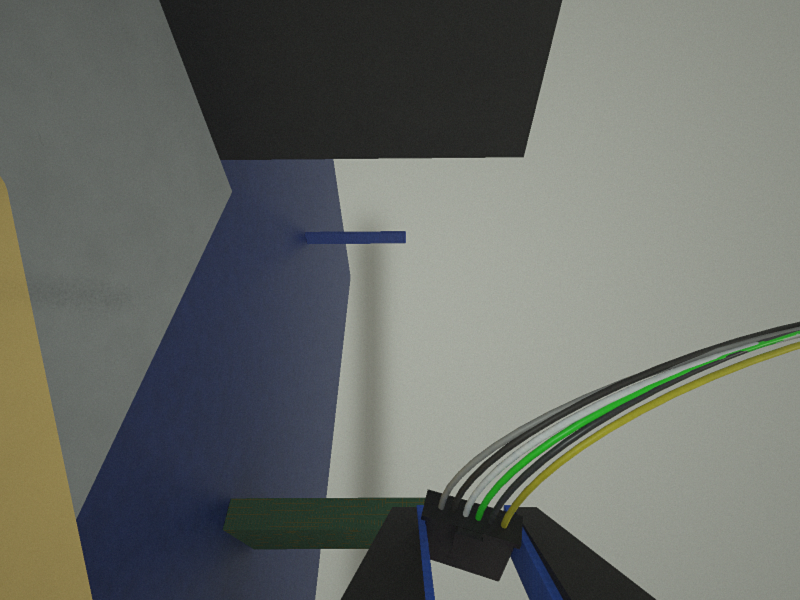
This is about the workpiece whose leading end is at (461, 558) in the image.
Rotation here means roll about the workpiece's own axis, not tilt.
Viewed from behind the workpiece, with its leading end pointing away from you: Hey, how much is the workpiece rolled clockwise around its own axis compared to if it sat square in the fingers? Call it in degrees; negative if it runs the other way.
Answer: 17

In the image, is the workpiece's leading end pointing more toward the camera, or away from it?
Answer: Away

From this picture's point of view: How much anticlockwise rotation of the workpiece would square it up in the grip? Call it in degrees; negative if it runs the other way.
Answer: 17

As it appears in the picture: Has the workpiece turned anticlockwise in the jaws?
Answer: No

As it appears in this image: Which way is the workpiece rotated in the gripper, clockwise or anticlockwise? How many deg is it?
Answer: Clockwise, 17°
